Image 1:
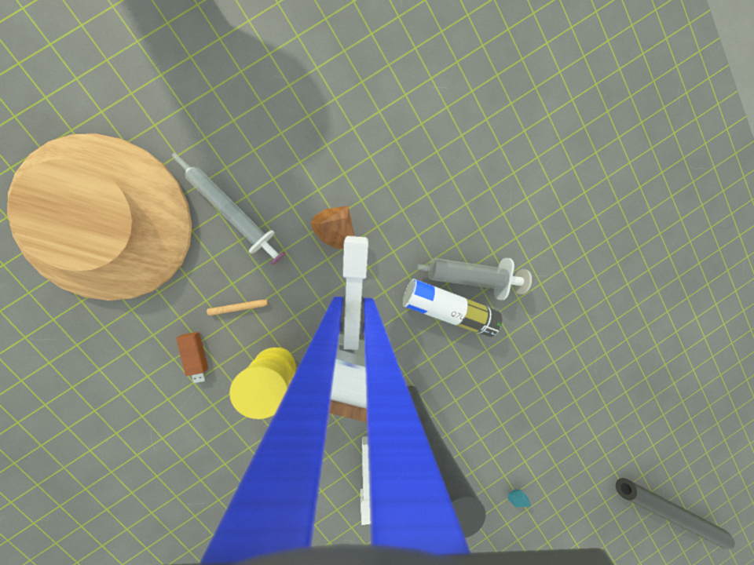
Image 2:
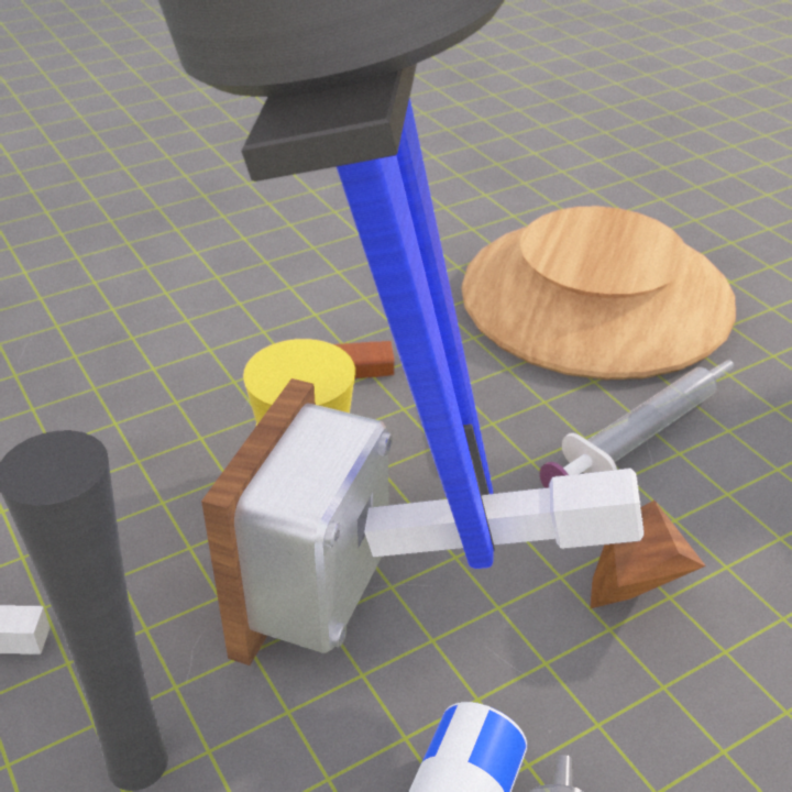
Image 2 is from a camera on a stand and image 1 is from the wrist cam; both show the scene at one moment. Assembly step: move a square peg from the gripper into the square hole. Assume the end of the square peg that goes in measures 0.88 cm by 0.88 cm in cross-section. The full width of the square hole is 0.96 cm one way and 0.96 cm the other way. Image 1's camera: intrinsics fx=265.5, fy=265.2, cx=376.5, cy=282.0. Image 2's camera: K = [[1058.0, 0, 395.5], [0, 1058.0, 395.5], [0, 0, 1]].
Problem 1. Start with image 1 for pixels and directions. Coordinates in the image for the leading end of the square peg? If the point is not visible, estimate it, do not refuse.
x=351, y=345
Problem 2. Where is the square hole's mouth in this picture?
x=346, y=348
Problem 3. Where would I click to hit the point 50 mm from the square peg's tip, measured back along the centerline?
x=355, y=269
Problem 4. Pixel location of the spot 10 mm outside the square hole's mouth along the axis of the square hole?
x=352, y=333
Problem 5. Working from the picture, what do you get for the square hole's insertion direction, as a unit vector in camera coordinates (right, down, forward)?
[-0.32, 0.94, 0.08]
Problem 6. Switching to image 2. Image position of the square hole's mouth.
x=365, y=520
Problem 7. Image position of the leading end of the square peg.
x=370, y=532
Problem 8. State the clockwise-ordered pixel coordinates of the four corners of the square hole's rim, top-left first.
x=372, y=494, x=372, y=520, x=358, y=546, x=357, y=519
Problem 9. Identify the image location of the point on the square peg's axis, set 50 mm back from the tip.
x=567, y=511
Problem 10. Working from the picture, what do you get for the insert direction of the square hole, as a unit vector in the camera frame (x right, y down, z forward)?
[-0.93, -0.22, 0.28]
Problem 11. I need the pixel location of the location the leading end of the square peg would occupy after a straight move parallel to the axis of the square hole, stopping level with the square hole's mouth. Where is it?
x=362, y=529
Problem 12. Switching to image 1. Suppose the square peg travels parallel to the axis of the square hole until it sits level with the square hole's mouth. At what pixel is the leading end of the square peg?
x=350, y=348
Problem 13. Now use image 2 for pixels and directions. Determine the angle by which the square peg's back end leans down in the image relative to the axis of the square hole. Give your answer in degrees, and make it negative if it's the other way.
-21
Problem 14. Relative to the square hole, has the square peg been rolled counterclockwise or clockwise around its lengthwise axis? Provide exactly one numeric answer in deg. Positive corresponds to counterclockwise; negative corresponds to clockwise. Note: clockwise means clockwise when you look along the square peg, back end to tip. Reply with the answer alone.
-1
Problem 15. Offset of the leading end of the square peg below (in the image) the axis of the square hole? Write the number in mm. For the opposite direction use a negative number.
+3
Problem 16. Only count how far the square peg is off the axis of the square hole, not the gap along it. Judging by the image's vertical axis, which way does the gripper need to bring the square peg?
Up
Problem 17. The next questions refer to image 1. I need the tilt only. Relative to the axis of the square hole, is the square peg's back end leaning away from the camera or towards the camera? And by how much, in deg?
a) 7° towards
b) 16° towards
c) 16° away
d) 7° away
b
